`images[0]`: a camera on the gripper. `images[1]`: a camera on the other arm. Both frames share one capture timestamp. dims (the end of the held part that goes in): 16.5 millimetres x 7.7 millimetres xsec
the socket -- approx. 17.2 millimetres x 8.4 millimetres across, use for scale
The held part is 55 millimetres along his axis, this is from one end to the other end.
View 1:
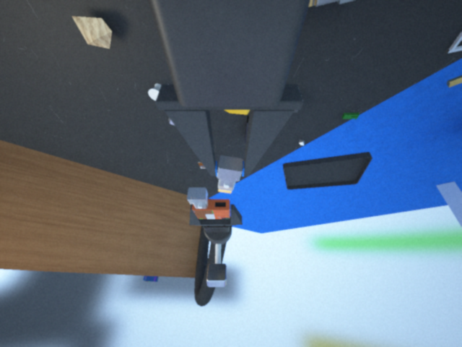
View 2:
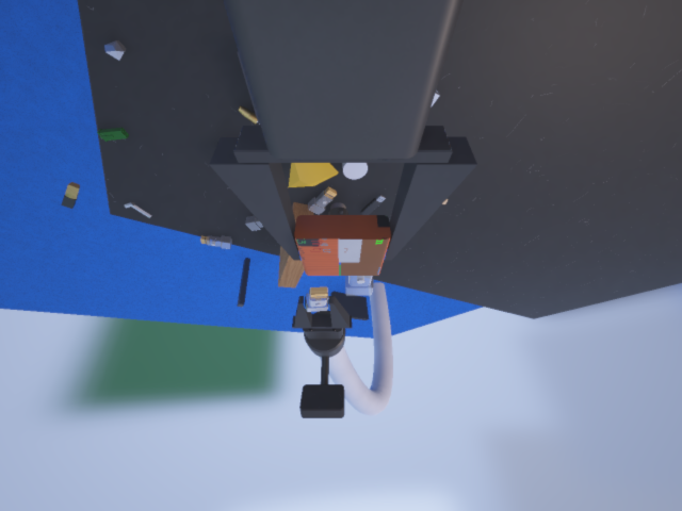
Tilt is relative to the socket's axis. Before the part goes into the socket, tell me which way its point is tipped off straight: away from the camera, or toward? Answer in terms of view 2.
Toward

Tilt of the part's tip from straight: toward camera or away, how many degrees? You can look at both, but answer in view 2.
Toward, 7°

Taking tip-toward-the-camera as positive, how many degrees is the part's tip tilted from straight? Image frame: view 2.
7 degrees

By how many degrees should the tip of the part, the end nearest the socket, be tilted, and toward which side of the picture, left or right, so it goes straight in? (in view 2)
7° to the left

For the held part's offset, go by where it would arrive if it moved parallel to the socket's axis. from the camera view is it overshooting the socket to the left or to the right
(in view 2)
to the left

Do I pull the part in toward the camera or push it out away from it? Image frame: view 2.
Pull it in toward the camera, 1.9 mm.

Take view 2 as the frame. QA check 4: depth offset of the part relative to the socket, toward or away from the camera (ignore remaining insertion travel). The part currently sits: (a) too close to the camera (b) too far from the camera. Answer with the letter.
b

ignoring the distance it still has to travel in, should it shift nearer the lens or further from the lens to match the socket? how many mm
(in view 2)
nearer the lens, 1.9 mm
